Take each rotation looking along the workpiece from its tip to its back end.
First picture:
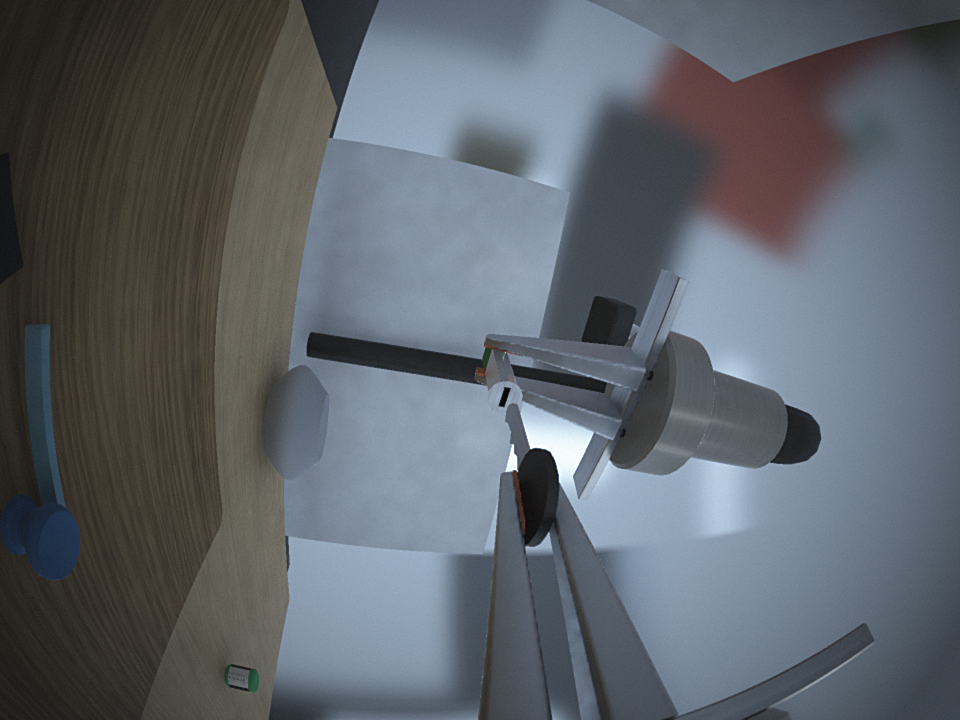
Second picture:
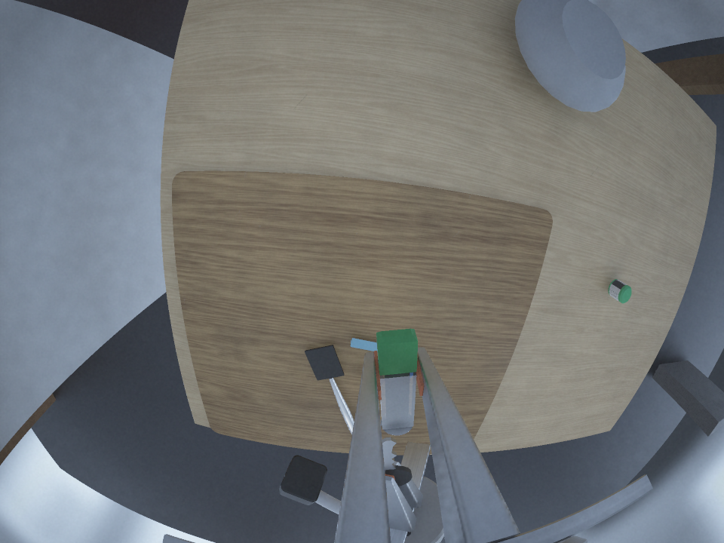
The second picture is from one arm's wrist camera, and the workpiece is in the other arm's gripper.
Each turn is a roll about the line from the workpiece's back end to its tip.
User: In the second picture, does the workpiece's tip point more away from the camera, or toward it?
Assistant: toward

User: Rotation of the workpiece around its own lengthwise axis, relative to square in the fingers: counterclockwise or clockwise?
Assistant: counterclockwise

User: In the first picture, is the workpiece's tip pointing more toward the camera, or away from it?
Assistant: away
